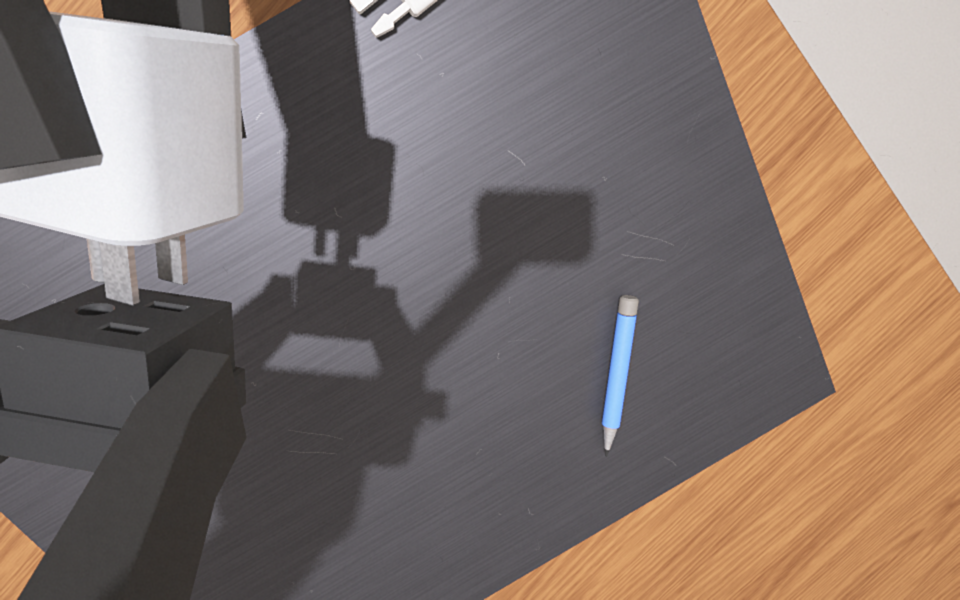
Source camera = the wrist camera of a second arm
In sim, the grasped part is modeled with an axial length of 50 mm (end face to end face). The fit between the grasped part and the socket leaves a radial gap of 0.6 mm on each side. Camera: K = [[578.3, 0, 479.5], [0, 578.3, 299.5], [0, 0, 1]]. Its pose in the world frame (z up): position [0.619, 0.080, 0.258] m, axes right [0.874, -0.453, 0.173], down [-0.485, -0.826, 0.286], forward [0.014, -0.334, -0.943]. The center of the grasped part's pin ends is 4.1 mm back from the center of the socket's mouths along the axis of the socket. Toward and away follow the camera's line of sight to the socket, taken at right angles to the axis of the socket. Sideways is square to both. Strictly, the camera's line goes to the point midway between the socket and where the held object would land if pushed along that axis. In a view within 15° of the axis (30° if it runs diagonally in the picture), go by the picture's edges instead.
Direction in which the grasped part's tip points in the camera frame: [-0.13, 0.92, 0.38]
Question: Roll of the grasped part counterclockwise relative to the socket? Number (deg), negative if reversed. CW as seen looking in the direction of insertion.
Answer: -8.5
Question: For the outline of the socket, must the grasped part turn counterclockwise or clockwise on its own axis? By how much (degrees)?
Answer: 8.5° counterclockwise
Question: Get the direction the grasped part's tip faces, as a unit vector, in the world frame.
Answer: [-0.55, -0.83, -0.11]
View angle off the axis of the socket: 69.2°
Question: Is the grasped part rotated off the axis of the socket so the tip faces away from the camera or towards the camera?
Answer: Away
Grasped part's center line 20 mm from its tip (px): (118, 189)
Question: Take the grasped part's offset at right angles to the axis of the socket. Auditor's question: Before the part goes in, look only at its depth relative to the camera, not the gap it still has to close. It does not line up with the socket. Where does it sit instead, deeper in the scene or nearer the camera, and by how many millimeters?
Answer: Deeper in the scene, 4.7 mm
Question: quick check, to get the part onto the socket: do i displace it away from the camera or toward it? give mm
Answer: toward the camera, 4.7 mm
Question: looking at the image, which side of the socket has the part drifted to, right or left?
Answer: right
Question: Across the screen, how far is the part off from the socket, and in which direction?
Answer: 1.7 mm to the right
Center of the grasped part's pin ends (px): (128, 285)
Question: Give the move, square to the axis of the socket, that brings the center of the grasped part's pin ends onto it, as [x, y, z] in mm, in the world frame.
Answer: [0.0, -0.4, 5.0]
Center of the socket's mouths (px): (122, 313)
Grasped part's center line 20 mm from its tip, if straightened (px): (117, 188)
